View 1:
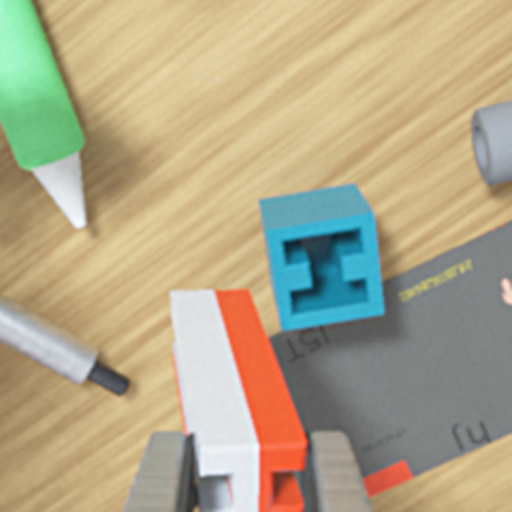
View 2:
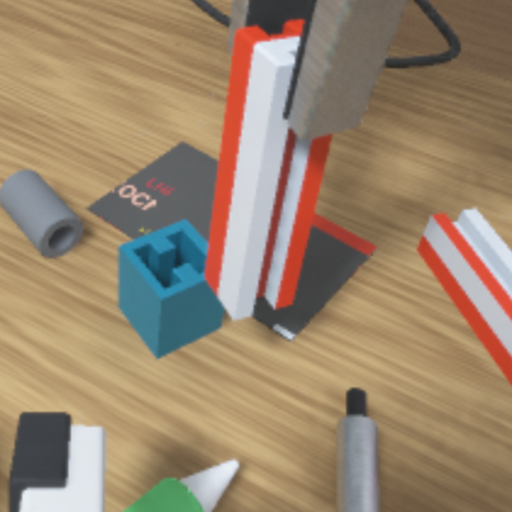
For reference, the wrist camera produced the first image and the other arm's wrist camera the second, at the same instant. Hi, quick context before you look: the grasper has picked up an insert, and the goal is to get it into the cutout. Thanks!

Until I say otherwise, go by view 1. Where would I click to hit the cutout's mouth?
(326, 273)
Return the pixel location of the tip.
(210, 325)
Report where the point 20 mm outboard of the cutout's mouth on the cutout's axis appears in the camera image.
(339, 303)
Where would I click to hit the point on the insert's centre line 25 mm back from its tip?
(223, 375)
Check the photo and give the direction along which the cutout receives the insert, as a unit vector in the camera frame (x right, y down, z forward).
[-0.05, -0.45, 0.89]
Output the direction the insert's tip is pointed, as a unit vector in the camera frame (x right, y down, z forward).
[-0.12, -0.48, 0.87]
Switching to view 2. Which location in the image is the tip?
(247, 292)
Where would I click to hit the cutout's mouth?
(174, 256)
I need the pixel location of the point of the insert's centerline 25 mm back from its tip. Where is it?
(261, 214)
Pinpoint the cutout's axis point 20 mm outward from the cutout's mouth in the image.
(179, 204)
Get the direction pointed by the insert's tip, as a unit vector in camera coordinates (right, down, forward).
[-0.03, 0.77, 0.63]
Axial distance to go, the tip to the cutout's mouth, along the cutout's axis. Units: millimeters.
9 mm
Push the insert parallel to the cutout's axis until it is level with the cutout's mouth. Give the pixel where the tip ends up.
(242, 315)
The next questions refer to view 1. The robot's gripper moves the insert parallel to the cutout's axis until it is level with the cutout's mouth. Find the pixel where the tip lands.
(209, 310)
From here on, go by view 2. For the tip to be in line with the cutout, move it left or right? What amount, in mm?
left, 20 mm
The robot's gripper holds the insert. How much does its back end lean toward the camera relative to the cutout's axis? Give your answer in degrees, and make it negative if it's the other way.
-4
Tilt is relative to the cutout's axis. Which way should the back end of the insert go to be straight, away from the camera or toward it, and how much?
Toward the camera, 4 degrees.
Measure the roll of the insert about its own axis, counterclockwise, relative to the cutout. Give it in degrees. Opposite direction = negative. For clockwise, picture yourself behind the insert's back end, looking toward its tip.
-9
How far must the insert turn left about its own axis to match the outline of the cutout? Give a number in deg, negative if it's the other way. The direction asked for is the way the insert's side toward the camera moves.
-9
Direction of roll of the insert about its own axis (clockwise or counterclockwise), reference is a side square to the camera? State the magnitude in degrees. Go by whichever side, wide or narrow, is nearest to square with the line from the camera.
counterclockwise, 36°
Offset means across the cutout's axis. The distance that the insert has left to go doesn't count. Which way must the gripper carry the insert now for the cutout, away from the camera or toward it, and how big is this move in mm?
Away from the camera, 17 mm.
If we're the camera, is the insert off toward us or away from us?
toward us
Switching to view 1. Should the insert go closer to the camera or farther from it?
Closer
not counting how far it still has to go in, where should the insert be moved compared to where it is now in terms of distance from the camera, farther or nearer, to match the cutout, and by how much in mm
nearer, 2 mm
